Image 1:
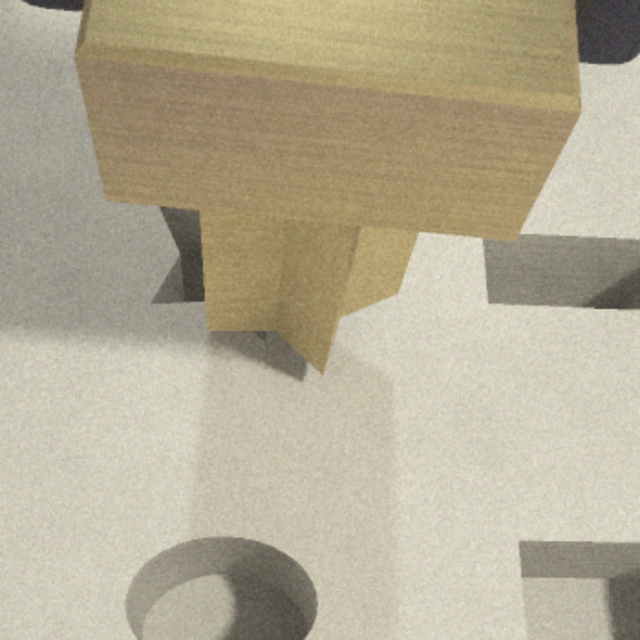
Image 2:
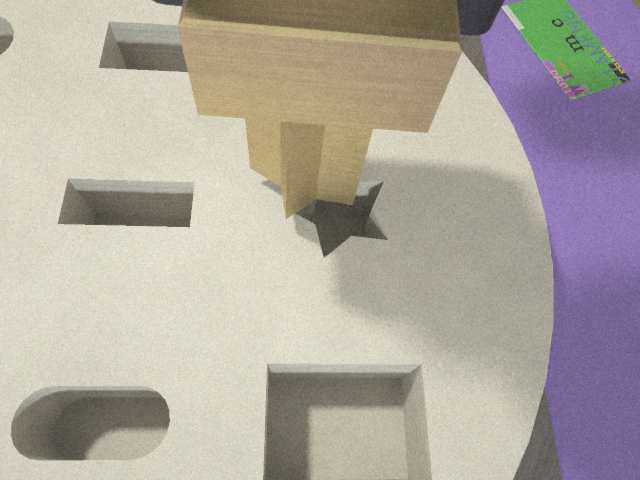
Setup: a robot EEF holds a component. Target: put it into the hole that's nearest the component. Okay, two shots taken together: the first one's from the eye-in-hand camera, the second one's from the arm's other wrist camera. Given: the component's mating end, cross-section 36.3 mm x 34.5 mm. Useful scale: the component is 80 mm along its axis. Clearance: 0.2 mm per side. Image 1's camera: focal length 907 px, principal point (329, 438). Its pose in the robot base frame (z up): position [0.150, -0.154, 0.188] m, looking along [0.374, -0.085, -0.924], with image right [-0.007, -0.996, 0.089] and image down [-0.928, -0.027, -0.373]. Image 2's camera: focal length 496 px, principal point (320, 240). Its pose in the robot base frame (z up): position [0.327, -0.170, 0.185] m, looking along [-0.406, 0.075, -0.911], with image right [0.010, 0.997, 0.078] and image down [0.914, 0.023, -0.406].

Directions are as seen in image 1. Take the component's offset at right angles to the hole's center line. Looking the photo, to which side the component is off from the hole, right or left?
Right
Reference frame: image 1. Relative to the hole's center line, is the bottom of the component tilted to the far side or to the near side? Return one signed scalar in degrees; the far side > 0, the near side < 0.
1
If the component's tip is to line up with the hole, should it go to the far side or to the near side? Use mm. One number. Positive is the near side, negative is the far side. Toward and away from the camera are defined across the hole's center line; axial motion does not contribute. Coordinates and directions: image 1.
-9.5
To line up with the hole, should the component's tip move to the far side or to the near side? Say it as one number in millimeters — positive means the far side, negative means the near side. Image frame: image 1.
9.5
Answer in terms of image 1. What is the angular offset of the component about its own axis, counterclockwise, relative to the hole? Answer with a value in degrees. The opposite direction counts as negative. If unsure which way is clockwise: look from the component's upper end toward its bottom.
-3
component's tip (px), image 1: (296, 284)
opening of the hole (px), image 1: (235, 256)
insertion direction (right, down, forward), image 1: [-0.09, 0.37, 0.92]
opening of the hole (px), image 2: (340, 208)
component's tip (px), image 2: (307, 172)
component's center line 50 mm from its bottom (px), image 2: (317, 59)
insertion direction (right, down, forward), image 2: [-0.08, 0.41, 0.91]
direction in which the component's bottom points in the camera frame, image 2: [-0.07, 0.43, 0.90]
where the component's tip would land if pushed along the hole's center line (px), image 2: (306, 182)
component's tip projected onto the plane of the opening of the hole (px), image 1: (294, 302)
